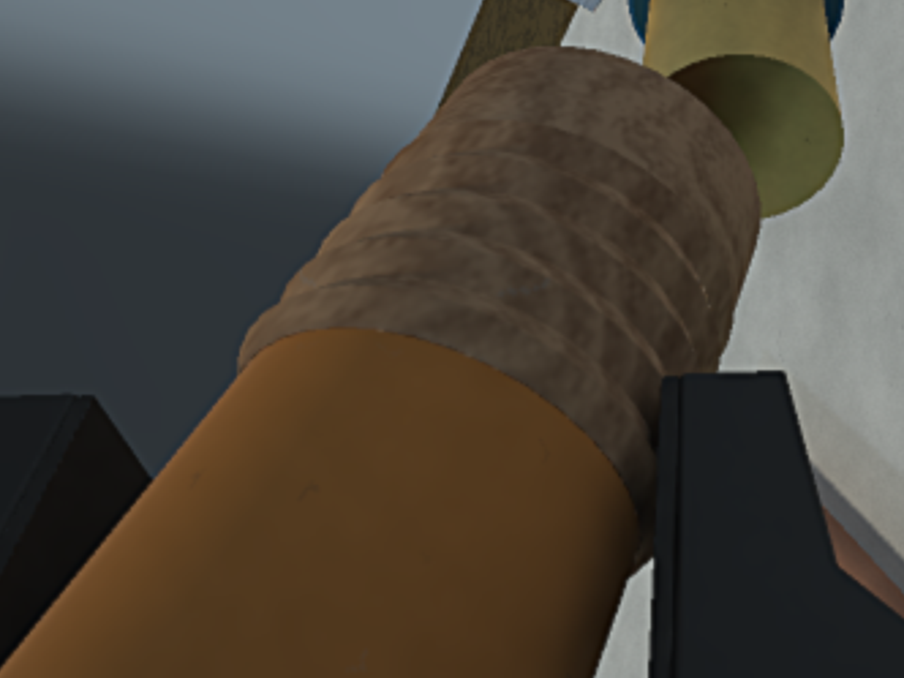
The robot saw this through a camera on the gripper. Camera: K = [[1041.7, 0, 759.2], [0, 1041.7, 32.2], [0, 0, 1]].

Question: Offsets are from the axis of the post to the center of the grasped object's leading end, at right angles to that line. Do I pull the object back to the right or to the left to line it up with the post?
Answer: right
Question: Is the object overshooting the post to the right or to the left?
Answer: left
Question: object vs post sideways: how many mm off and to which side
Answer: 11.2 mm, left
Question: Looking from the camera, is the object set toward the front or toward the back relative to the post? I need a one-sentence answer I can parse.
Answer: It is set toward the back.
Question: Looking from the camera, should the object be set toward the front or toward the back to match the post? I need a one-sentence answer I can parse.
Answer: It should be set toward the front.
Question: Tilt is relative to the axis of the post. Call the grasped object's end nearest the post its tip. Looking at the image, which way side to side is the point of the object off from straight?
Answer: Right
